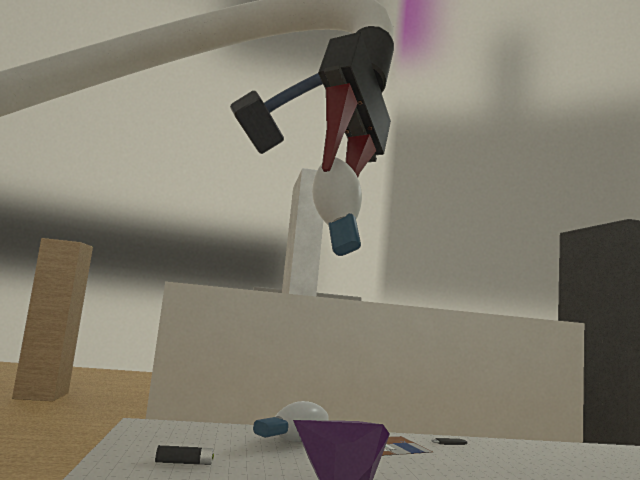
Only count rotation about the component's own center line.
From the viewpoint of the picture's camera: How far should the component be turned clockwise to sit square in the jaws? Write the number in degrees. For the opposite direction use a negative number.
8
